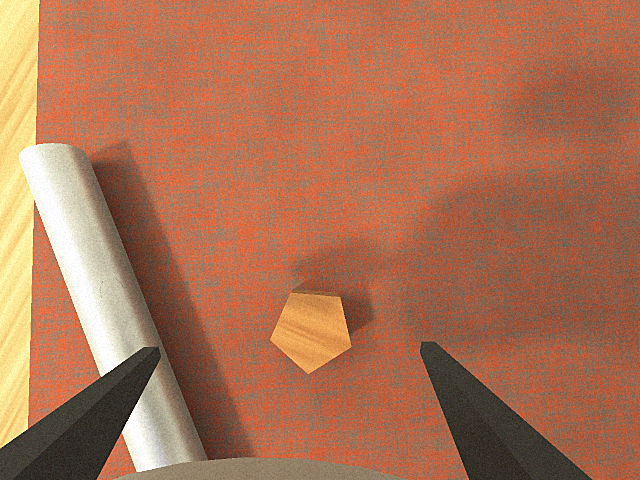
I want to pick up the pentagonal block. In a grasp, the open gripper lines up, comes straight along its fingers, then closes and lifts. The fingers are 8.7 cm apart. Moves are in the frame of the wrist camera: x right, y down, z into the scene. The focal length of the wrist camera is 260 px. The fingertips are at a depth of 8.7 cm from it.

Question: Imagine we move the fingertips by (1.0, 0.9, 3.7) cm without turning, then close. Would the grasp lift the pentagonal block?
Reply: Yes

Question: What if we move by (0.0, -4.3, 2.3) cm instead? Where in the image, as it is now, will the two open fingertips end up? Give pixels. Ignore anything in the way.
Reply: (194, 225) and (399, 224)

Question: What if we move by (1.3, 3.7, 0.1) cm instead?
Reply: (200, 461) and (456, 453)

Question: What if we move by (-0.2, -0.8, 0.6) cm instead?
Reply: (165, 322) and (408, 318)

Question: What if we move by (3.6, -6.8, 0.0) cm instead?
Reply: (269, 145) and (527, 146)

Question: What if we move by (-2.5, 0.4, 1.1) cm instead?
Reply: (110, 349) and (344, 345)

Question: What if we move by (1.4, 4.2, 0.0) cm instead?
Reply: (203, 479) and (463, 471)
